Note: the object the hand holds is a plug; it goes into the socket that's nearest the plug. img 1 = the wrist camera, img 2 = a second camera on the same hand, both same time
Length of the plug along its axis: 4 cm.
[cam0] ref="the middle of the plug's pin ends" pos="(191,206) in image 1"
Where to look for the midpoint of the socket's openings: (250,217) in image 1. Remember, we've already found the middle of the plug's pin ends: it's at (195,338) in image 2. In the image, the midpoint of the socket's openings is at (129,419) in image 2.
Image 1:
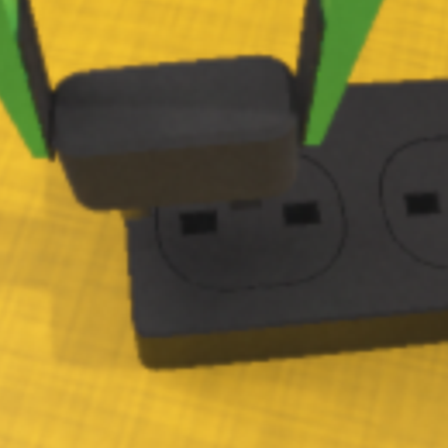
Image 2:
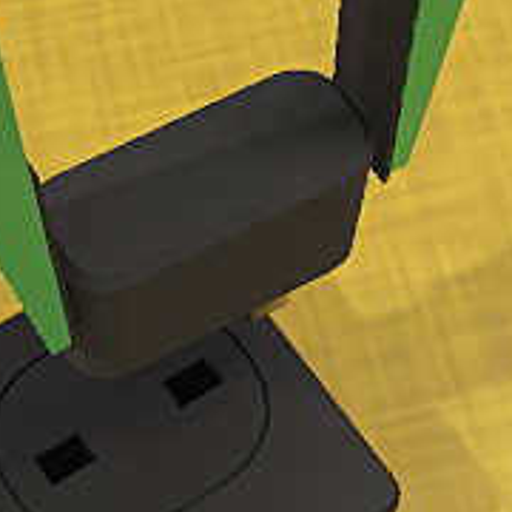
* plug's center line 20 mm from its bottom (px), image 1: (182,157)
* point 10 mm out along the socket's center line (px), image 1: (252,195)
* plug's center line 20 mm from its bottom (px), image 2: (199,262)
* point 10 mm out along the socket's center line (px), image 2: (124,390)
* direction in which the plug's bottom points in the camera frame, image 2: [-0.03, 0.42, 0.91]
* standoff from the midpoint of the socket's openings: 10 mm
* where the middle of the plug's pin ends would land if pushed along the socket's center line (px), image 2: (198,369)
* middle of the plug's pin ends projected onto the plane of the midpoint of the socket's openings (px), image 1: (191,227)
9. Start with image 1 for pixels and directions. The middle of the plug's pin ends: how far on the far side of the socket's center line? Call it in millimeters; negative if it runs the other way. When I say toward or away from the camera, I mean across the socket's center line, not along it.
-3
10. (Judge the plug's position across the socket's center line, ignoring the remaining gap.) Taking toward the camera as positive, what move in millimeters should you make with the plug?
-3 mm
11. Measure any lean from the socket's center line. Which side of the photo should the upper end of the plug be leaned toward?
The right.
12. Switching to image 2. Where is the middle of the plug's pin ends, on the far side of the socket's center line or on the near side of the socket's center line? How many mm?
7 mm to the far side
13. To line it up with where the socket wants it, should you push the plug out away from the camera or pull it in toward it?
Pull in
